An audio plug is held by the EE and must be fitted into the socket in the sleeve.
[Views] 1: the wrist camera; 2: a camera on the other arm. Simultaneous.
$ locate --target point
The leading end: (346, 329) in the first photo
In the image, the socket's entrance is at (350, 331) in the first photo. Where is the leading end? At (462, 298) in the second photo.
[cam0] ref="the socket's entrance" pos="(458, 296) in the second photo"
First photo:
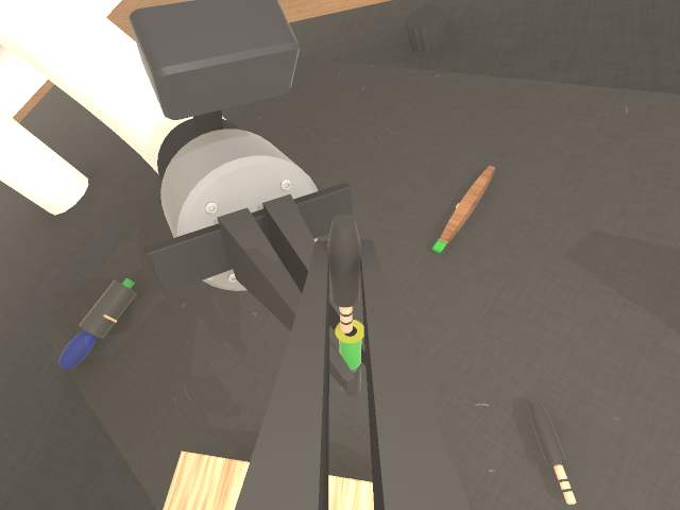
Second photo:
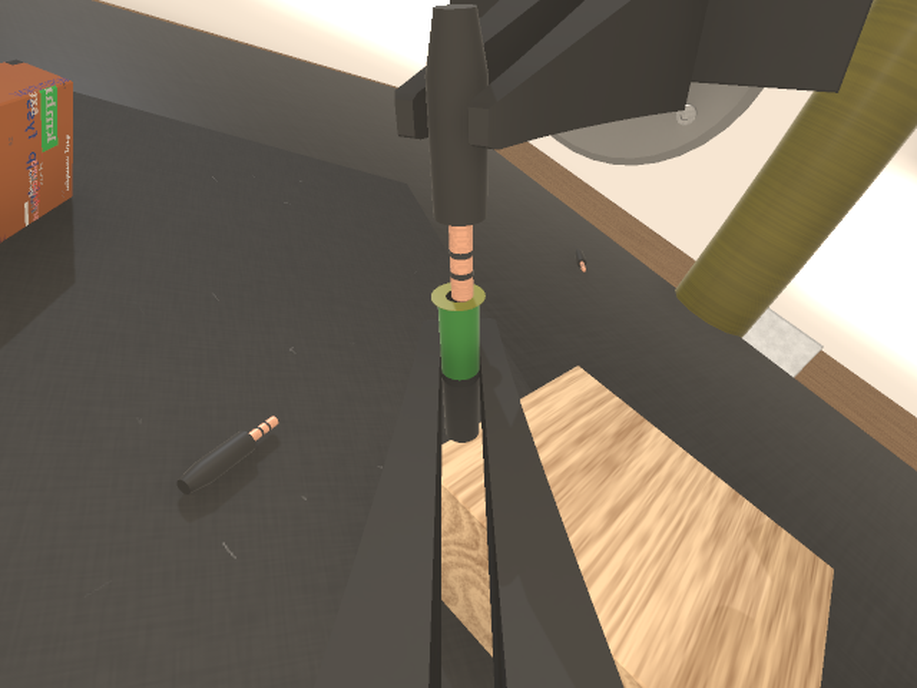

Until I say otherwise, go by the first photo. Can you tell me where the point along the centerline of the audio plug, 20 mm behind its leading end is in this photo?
(345, 280)

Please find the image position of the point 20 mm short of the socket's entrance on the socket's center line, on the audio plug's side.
(349, 282)

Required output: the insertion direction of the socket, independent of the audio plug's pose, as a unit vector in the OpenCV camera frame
[0.03, 0.74, 0.67]

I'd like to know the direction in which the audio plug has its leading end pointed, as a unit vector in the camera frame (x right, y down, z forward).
[0.03, 0.74, 0.67]

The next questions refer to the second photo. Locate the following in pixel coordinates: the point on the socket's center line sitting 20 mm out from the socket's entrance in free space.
(454, 172)

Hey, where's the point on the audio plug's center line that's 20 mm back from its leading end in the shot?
(459, 173)

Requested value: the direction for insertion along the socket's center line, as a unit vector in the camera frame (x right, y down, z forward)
[0.03, 0.78, 0.62]

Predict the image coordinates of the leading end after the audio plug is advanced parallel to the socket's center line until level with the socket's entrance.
(462, 298)

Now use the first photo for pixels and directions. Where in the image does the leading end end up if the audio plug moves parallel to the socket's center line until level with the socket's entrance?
(346, 329)

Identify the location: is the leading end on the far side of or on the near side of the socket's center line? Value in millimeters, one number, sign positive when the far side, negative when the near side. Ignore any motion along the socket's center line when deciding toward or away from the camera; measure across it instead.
0.5

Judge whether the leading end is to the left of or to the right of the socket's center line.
left

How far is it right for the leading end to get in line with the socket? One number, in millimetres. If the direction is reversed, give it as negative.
1.0
